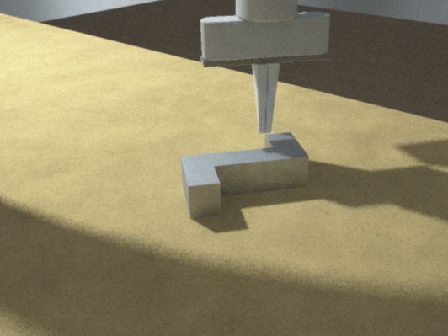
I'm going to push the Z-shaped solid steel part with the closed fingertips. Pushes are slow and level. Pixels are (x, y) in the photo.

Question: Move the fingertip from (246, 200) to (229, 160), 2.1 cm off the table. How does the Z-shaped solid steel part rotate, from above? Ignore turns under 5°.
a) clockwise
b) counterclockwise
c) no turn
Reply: a
